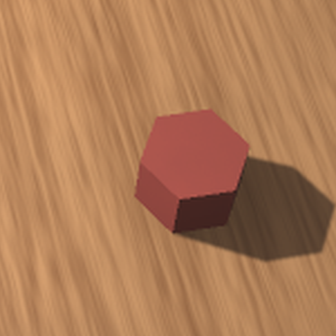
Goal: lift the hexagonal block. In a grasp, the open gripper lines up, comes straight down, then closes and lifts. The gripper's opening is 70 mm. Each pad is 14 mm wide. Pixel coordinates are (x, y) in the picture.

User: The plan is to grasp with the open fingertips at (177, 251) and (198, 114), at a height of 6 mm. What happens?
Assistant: It's held firmly, and lifts cleanly.
